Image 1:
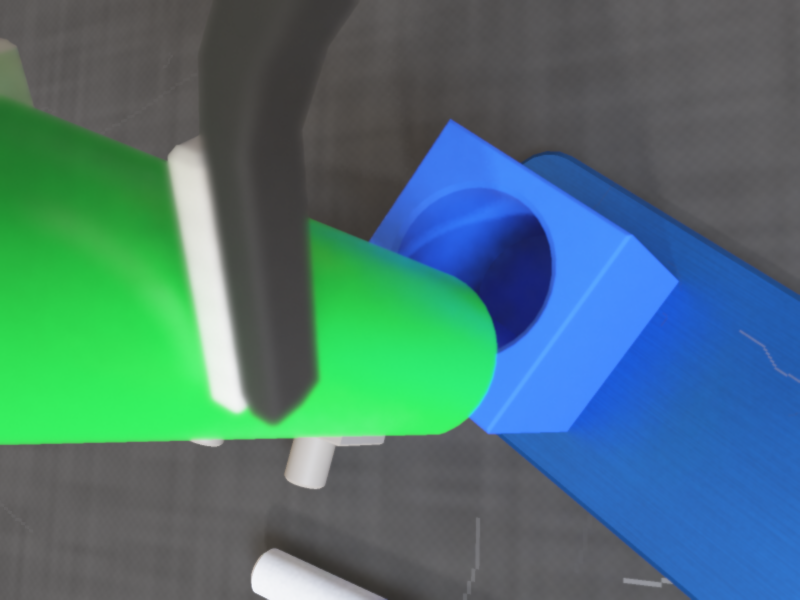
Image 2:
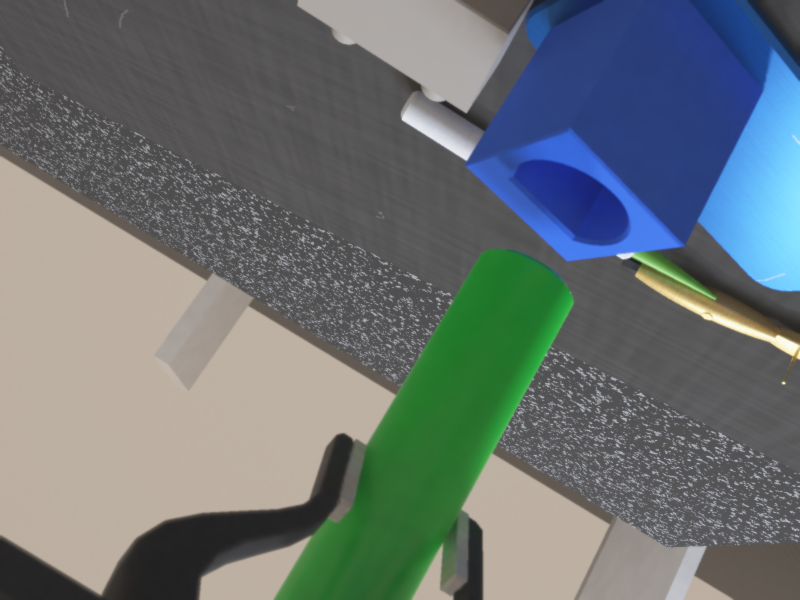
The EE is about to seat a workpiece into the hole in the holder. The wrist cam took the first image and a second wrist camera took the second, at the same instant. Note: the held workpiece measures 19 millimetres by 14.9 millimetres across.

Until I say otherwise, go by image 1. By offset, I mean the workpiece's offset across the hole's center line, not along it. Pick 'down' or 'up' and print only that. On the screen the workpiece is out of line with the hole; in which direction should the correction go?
up

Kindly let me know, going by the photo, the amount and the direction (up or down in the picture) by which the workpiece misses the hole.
Down, 11.2 mm
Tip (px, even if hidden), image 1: [421, 353]
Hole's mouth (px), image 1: [467, 269]
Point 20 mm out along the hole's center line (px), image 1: [394, 237]
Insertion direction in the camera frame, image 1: [0.46, 0.13, 0.88]
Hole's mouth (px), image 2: [567, 204]
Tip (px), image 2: [527, 277]
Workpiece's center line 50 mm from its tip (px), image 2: [388, 520]
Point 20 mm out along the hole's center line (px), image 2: [514, 297]
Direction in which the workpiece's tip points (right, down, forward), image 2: [0.51, -0.81, 0.30]
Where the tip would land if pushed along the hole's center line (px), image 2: [553, 232]
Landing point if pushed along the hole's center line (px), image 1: [457, 359]

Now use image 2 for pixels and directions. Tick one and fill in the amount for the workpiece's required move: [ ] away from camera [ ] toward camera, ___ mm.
Toward camera, 11.4 mm

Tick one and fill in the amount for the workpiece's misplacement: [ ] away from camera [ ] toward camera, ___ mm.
Away from camera, 11.4 mm
